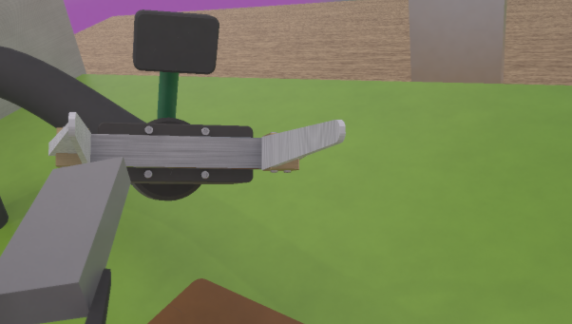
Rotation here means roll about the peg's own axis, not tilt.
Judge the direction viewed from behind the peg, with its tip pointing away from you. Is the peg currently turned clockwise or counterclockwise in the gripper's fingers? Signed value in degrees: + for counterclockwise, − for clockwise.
16

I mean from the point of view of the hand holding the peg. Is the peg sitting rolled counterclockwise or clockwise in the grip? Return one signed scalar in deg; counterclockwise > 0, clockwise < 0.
16

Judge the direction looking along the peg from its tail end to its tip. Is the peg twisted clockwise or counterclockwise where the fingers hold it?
Counterclockwise

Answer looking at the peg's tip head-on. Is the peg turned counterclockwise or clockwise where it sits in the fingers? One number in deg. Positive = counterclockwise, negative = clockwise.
-16
